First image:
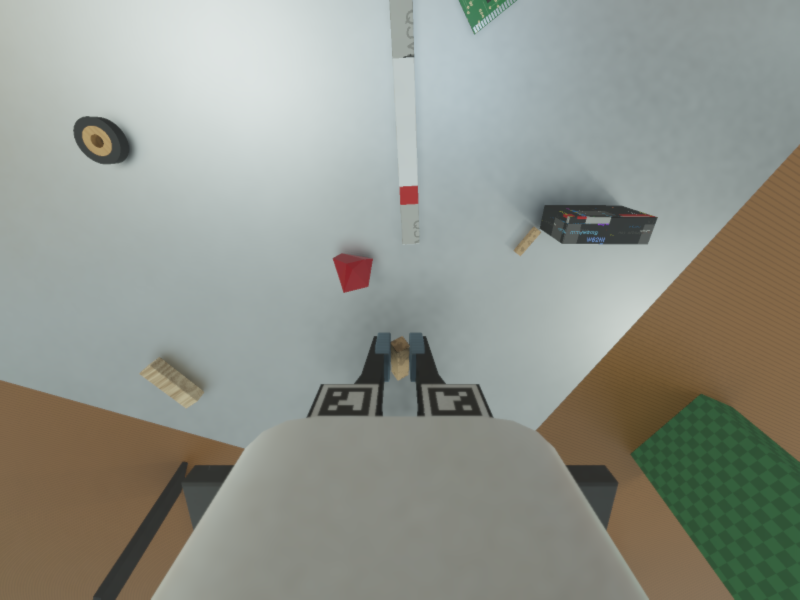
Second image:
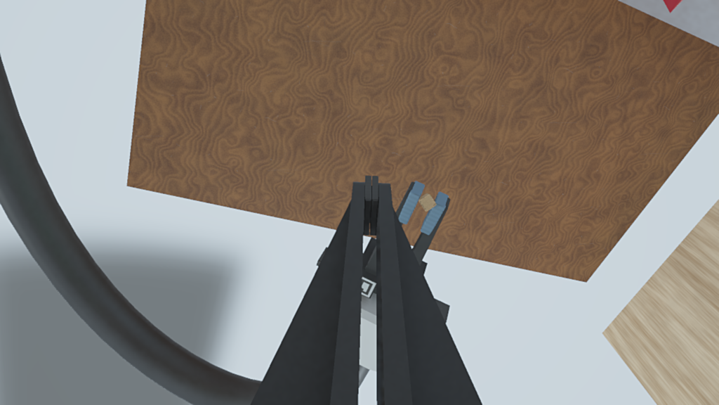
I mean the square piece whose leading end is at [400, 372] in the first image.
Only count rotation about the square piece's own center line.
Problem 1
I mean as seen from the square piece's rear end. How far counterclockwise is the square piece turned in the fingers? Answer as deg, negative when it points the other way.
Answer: 31

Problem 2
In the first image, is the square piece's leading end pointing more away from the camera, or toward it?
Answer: Away
